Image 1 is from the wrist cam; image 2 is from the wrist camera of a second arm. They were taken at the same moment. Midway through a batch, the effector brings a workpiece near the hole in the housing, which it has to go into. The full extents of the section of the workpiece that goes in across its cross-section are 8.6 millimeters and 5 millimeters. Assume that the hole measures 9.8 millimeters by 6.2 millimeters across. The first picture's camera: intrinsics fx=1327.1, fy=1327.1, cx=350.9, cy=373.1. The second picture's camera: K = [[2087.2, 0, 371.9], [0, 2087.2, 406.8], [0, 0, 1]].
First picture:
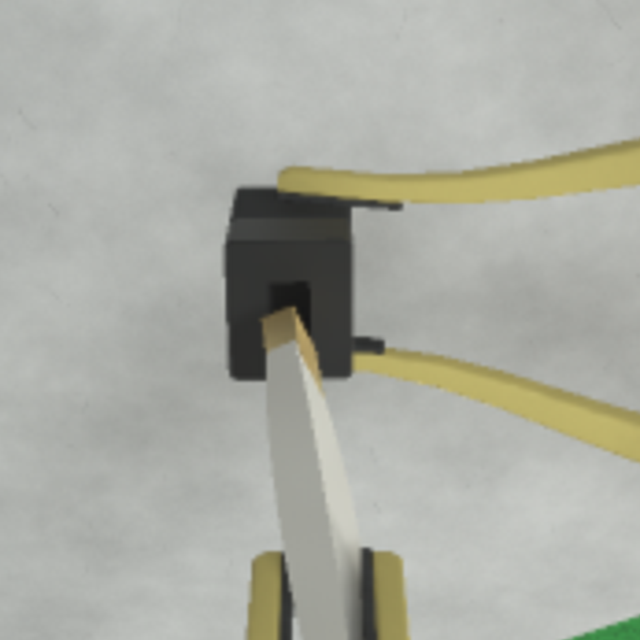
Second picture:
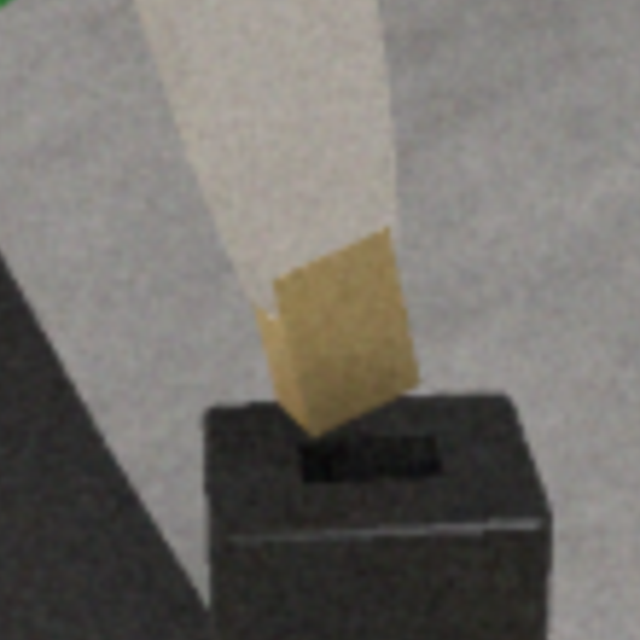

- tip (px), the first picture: (288, 332)
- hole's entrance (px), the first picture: (289, 312)
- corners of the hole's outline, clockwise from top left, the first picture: (268, 282), (309, 281), (310, 342), (269, 342)
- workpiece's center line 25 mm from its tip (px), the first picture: (305, 435)
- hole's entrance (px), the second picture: (370, 459)
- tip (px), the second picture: (350, 397)
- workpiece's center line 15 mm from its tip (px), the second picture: (306, 209)
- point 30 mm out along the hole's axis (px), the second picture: (369, 41)
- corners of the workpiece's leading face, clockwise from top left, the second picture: (282, 406), (384, 358), (418, 387), (314, 437)
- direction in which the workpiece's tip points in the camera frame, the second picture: [0.18, 0.80, 0.57]
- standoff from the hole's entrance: 4.8 mm
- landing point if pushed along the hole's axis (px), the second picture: (350, 459)
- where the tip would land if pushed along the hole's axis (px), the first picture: (289, 320)

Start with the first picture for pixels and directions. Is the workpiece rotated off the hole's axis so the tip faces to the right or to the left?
left

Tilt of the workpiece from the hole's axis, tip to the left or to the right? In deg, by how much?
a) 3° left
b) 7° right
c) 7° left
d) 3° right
c

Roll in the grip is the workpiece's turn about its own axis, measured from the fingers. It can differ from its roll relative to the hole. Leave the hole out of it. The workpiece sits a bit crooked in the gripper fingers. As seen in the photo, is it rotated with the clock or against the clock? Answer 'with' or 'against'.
against

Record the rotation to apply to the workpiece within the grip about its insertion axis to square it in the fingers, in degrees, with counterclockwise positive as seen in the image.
-22°

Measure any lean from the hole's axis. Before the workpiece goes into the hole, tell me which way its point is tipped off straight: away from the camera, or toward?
Toward

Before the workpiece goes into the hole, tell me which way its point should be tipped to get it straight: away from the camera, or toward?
Away

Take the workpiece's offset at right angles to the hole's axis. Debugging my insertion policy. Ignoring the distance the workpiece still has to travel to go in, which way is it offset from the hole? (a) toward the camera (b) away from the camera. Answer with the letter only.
b

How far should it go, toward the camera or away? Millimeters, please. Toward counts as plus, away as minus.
+1.4 mm

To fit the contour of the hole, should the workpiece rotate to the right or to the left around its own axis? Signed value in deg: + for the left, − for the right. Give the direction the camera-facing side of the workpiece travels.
-23
